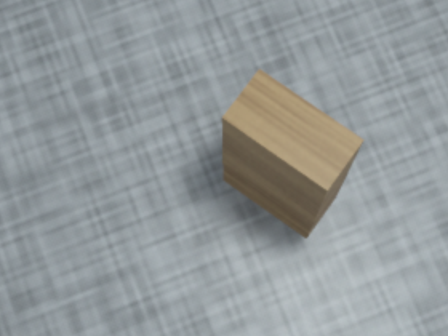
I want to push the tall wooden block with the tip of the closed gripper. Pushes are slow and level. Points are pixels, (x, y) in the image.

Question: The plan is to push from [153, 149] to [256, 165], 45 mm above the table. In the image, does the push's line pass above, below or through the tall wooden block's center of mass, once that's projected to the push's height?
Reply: Through it

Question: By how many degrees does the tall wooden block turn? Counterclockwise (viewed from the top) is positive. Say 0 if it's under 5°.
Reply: 0
